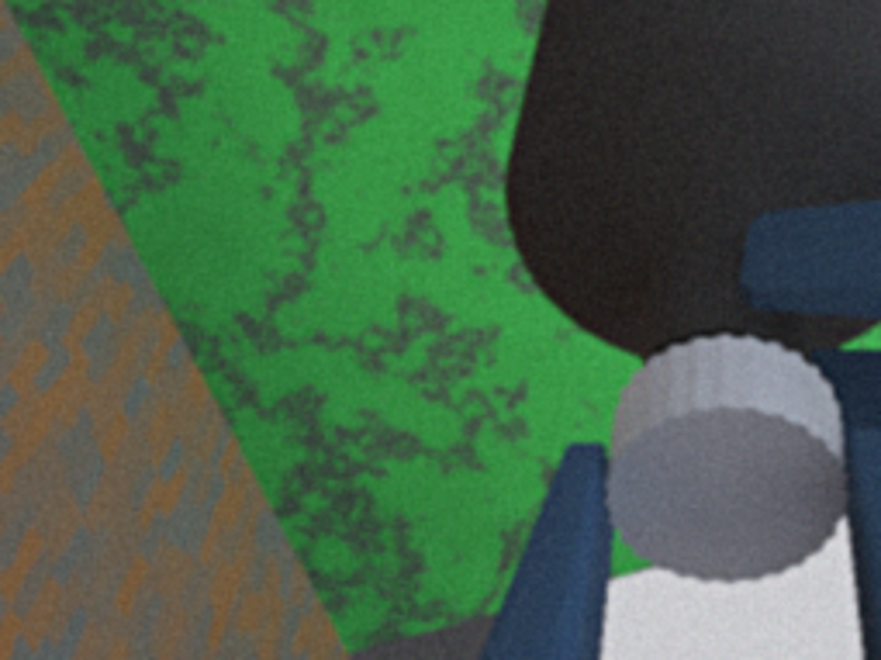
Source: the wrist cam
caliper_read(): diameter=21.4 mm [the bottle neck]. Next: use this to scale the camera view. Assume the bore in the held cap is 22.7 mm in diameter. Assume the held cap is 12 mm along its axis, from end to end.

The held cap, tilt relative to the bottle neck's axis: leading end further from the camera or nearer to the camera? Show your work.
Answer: Leading end at [727, 426]
10 mm back along its center line: [727, 485]
If it were straight, that would be at [727, 495]
The difference has a component of 8.9 px nearer to the camera
At about 5.34 px/mm, that's 8.9 / 5.34 = 1.7 mm
Its rear end leans asin(1.7 / 10) = 10° that way, so its leading end points further from the camera
Final answer: Further
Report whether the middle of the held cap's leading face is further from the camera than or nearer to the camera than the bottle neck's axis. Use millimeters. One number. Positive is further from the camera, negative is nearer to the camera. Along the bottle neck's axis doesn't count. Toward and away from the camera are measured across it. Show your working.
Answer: Leading end at [727, 426], bottle neck at [727, 388]
Gap along the axis ≈ 6.1 mm
Pushed straight on, it lands at [727, 387]
Its miss has a component of 0.6 px nearer to the camera
Scale that way ≈ 5.36 px/mm
Offset = 0.6 / 5.36 = 0.1 mm
Final answer: -0.1
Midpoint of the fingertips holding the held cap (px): [727, 473]
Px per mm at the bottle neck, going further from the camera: 5.4
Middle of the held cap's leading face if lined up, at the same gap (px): [727, 426]
